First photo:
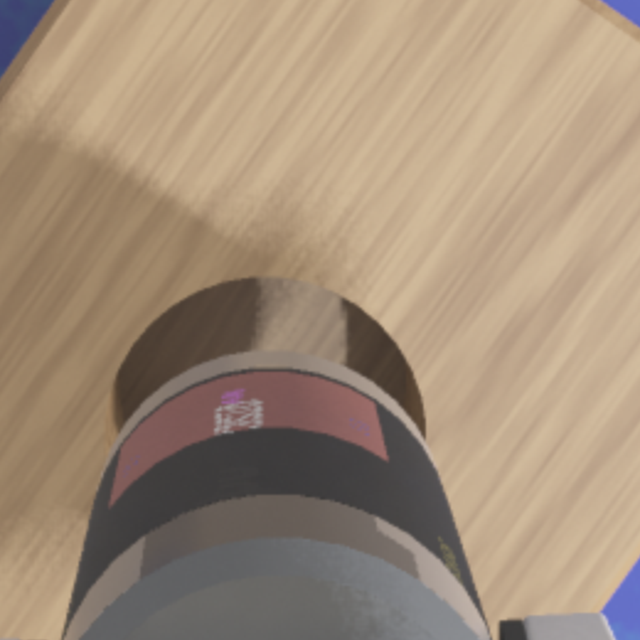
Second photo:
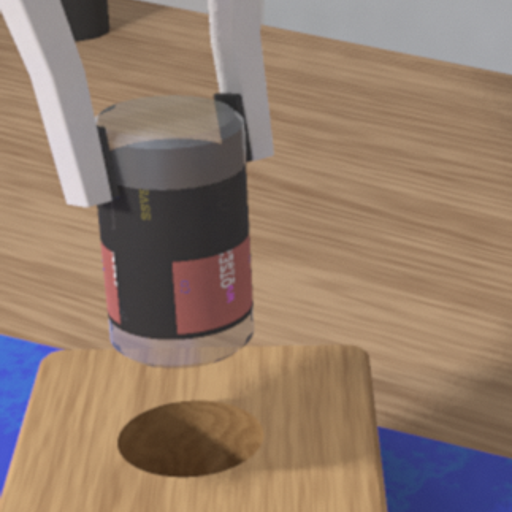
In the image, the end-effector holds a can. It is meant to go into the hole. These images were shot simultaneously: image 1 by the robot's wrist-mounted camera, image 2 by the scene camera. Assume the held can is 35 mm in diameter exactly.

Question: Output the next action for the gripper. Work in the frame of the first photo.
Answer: It's lined up and straight, so guide it straight in.

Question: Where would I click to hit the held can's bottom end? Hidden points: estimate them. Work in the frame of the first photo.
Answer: [269, 516]

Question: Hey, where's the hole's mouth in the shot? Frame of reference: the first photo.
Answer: [265, 436]

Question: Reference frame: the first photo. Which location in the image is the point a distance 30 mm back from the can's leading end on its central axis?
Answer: [274, 633]

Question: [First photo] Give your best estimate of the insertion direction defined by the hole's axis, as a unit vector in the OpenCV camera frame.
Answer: [0.01, -0.05, 1.00]

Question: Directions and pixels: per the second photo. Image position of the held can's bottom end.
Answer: [183, 339]

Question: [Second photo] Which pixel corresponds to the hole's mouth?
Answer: [191, 437]

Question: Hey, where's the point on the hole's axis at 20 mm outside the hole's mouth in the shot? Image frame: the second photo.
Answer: [187, 370]

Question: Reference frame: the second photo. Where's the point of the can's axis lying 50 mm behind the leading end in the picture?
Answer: [169, 148]

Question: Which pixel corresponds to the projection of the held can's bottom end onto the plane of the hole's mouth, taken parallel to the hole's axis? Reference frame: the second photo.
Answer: [189, 436]

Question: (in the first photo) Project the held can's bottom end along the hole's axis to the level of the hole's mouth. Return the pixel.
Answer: [265, 442]
